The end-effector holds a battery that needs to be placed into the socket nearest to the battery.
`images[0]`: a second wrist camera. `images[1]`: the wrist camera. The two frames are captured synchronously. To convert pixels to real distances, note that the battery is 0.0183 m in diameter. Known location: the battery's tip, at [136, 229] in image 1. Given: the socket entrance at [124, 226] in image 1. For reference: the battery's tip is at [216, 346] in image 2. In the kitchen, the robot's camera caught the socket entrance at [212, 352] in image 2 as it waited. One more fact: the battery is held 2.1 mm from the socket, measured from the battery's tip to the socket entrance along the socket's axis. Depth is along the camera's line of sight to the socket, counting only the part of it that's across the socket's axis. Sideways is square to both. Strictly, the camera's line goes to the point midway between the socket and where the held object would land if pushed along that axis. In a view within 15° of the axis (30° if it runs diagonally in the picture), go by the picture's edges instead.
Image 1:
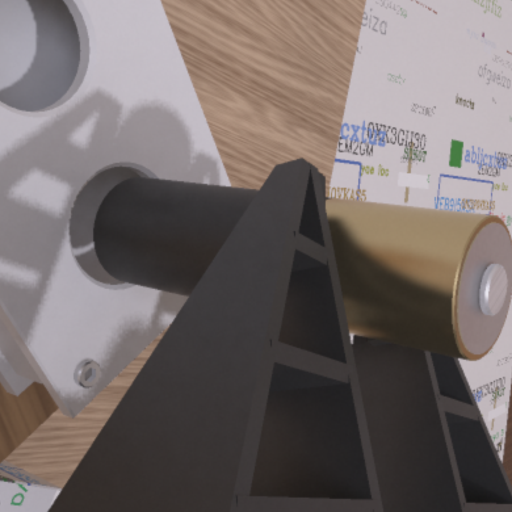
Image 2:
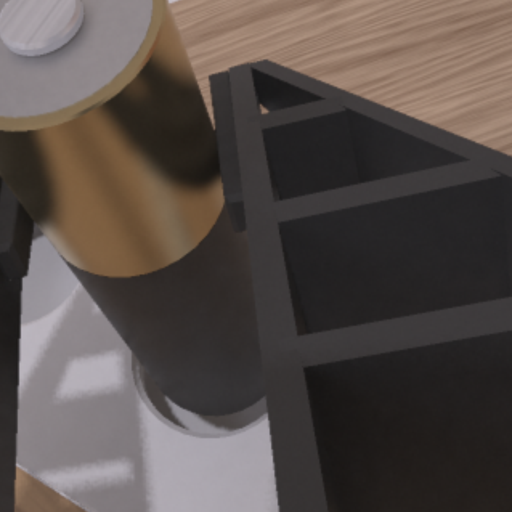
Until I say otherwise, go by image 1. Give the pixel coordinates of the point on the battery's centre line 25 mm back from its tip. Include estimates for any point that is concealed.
[245, 248]
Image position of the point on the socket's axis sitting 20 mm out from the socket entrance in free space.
[208, 240]
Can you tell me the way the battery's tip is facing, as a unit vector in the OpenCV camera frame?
[-0.83, -0.12, 0.54]
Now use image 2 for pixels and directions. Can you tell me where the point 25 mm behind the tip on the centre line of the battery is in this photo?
[171, 262]
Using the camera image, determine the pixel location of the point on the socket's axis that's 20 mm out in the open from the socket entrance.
[177, 290]
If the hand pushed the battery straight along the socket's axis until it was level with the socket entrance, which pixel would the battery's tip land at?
[219, 352]
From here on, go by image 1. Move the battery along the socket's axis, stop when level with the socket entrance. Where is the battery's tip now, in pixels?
[128, 228]
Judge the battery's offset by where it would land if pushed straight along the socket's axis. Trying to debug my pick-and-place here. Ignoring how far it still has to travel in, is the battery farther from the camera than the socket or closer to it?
Farther
